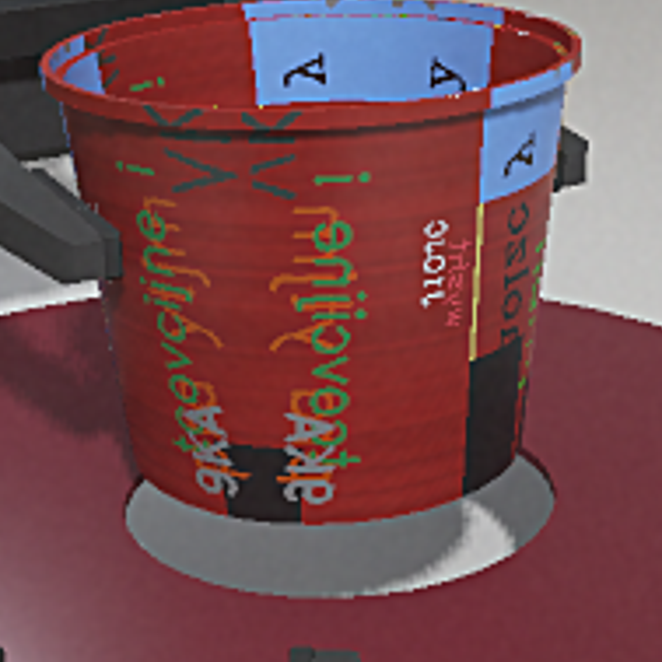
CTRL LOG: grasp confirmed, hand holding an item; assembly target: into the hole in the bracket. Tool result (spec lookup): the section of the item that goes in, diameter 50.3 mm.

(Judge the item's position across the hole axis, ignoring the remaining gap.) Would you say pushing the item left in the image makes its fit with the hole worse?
Yes
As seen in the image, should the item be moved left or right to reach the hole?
Right
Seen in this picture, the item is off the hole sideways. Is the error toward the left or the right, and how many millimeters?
Toward the left, 1.2 mm
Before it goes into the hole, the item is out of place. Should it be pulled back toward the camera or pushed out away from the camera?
Pulled back
